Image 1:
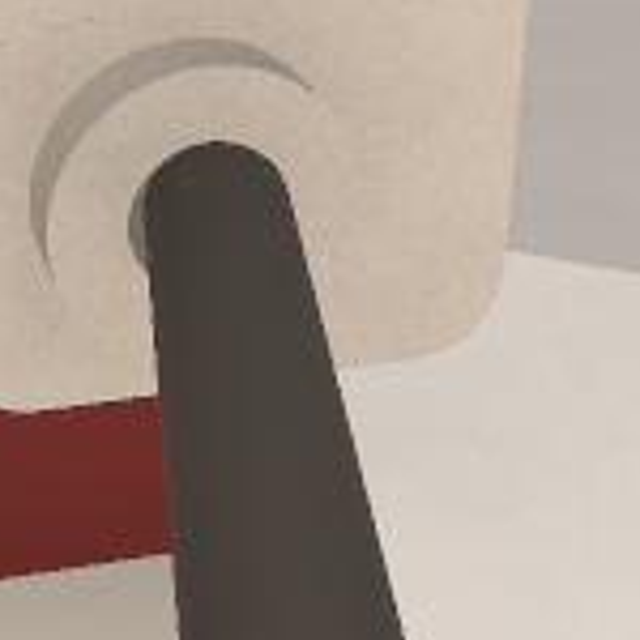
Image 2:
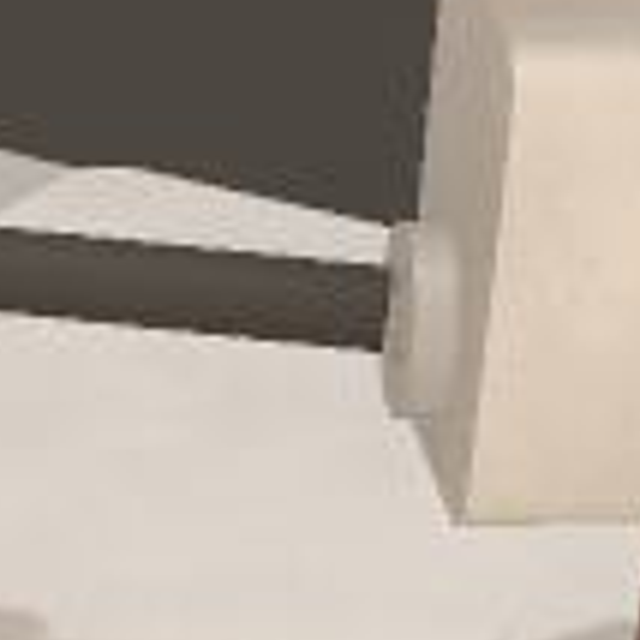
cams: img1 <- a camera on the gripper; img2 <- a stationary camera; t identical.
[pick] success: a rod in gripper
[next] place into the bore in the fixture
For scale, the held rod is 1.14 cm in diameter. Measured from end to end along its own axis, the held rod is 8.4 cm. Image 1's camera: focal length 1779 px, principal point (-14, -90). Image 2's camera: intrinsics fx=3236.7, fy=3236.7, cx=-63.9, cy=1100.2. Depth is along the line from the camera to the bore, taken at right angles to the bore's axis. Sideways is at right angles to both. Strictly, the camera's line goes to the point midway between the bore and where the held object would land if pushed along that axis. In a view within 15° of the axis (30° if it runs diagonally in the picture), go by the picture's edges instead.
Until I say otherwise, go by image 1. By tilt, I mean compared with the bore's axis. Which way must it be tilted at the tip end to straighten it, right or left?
left
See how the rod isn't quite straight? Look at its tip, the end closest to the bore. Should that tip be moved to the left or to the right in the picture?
Left
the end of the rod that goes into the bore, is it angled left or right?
right
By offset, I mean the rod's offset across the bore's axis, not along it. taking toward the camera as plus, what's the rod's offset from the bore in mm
+1 mm
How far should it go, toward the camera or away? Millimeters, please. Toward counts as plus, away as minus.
-1 mm
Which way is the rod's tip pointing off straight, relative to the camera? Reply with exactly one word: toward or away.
away
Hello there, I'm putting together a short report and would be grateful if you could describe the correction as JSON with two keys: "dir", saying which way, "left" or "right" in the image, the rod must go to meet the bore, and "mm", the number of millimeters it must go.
{"dir": "left", "mm": 1}
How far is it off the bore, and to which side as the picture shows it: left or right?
1 mm to the right
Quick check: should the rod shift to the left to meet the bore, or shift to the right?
It should shift to the left.
